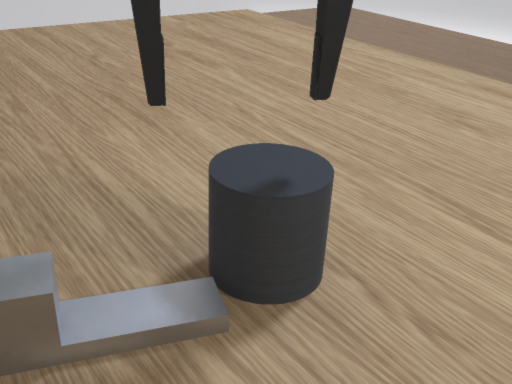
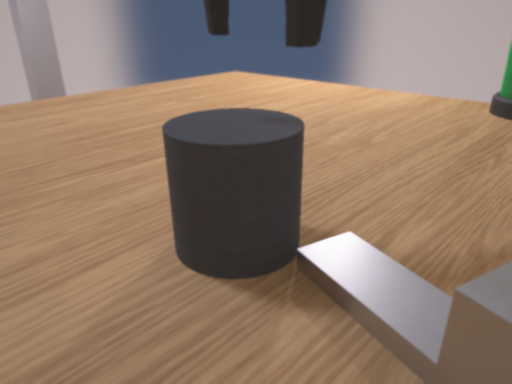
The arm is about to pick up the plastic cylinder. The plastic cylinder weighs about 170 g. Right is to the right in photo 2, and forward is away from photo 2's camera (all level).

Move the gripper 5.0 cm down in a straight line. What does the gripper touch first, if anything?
The plastic cylinder
